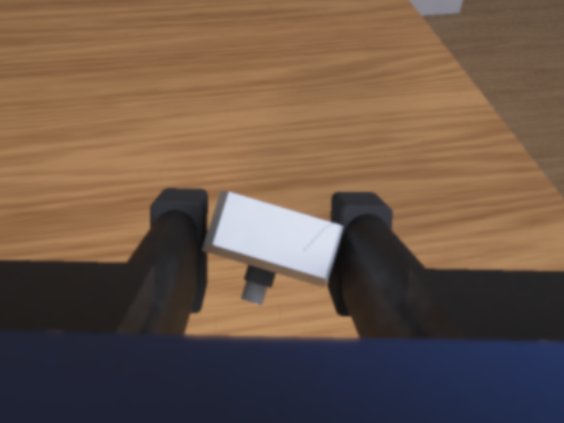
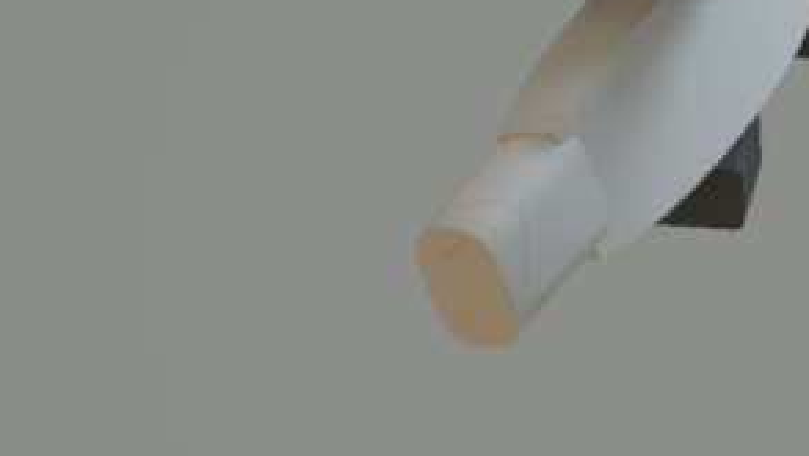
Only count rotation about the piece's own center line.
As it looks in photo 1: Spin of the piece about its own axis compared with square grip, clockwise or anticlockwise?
clockwise

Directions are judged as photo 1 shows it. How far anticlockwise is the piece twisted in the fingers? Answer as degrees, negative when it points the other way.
-16

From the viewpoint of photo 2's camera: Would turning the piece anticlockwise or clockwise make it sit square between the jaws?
clockwise
